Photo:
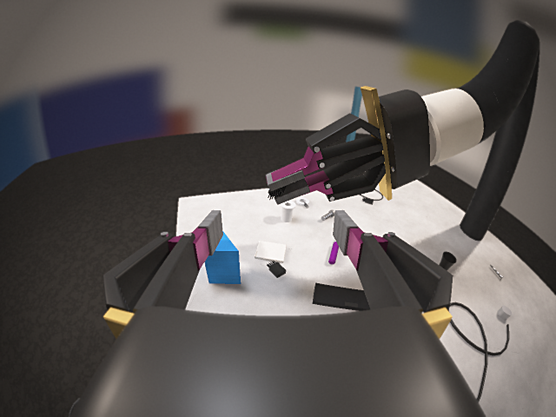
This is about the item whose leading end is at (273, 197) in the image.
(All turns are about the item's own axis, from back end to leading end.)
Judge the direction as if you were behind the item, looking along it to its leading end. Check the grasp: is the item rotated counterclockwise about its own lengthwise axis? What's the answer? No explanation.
No

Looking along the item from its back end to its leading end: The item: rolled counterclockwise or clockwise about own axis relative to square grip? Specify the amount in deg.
Clockwise, 11.2°

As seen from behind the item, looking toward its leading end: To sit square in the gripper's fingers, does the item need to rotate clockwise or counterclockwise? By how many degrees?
Counterclockwise, 11.2°

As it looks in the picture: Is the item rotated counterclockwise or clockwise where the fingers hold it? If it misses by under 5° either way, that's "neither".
Counterclockwise
